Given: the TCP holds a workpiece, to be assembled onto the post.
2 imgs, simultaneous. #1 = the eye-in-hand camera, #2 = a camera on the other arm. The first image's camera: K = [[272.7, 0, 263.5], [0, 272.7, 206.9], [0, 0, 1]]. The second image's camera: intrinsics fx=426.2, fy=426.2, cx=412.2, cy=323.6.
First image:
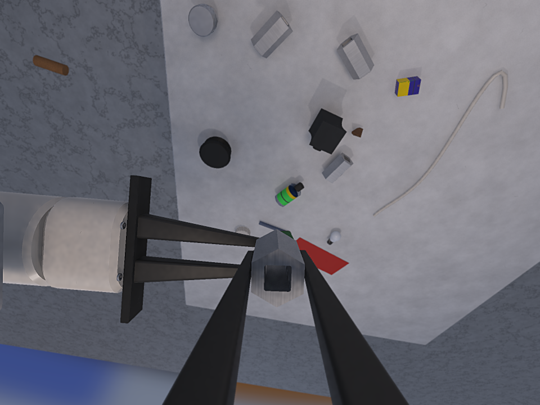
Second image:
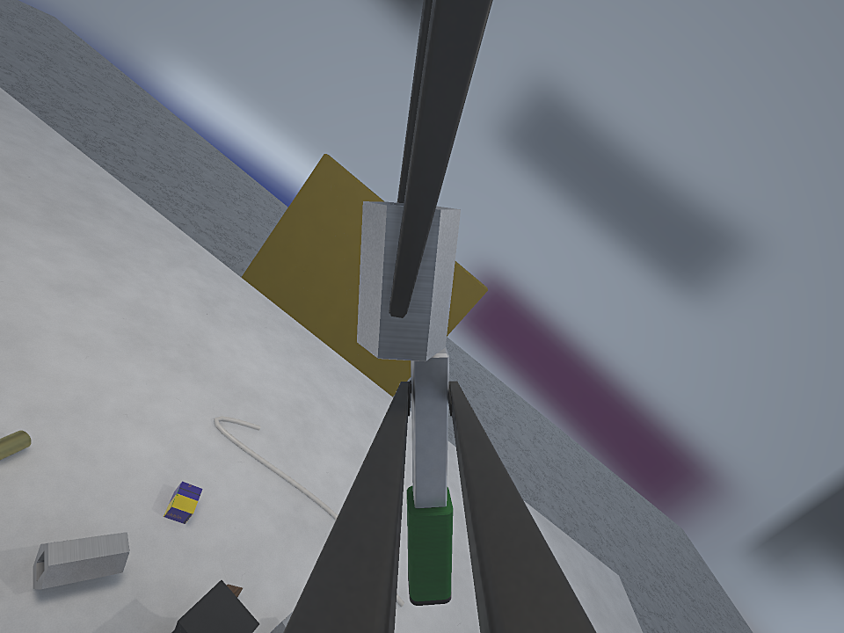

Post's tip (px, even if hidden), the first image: (288, 265)
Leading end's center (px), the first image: (276, 251)
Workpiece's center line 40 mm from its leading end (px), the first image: (277, 274)
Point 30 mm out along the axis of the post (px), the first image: (291, 278)
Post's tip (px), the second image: (429, 348)
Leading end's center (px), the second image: (401, 345)
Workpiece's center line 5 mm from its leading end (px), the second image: (402, 331)
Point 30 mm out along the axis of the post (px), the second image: (429, 264)
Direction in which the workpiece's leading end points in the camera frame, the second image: [-0.08, 0.95, 0.30]
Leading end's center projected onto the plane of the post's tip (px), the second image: (401, 358)
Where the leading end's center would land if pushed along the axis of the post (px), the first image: (275, 249)
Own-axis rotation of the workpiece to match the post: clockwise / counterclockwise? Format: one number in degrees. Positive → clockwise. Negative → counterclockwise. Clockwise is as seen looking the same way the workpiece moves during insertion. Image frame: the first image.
-2
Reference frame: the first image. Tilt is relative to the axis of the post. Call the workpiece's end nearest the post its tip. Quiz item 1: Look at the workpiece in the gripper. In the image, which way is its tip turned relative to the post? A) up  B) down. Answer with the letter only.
A
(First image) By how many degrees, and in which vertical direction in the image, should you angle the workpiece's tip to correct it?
5° down
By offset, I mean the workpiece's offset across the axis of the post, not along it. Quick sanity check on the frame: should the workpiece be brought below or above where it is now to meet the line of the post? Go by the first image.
Below
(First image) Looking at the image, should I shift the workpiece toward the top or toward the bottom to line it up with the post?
Shift it toward the bottom of the image.
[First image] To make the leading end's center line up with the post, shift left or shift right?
Right
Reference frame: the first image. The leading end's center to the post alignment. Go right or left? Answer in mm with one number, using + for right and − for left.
8.5
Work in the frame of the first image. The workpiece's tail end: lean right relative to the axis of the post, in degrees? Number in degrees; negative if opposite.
0
